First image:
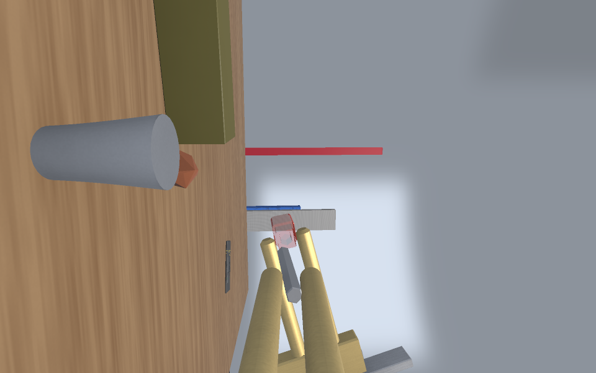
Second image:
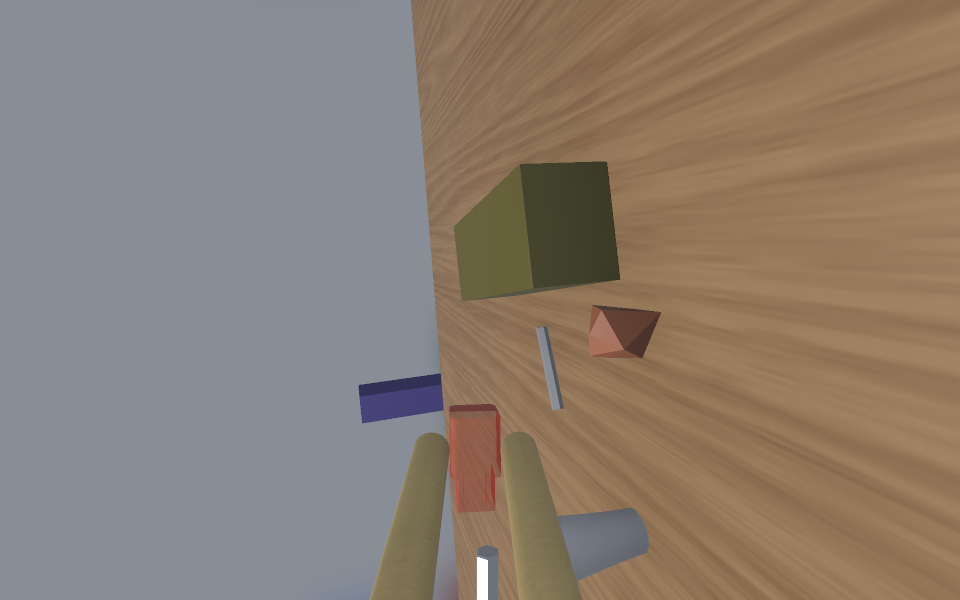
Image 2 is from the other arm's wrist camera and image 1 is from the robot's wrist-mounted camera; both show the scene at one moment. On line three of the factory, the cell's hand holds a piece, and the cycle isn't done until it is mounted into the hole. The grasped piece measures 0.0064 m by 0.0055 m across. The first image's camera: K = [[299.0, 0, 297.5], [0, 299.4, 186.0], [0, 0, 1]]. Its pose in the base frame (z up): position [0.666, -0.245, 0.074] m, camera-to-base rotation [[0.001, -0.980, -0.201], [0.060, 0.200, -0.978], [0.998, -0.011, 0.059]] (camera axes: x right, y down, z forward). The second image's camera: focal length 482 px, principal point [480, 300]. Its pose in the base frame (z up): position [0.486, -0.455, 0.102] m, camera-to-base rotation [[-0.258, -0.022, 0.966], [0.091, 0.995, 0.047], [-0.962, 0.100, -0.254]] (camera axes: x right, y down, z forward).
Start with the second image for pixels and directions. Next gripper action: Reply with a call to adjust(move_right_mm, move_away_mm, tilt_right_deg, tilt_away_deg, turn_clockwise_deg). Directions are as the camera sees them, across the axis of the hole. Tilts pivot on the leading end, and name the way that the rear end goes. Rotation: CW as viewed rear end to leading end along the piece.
adjust(-3.1, 0.9, 1, -4, 4)
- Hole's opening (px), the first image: [286, 239]
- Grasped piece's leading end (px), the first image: [283, 252]
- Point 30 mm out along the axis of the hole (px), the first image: [293, 264]
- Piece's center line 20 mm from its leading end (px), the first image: [287, 267]
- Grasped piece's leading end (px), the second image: [487, 551]
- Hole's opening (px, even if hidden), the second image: [474, 502]
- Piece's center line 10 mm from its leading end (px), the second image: [487, 587]
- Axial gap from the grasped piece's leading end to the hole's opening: 12.4 mm
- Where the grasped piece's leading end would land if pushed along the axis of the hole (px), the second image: [487, 503]
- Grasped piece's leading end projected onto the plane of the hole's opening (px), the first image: [281, 242]
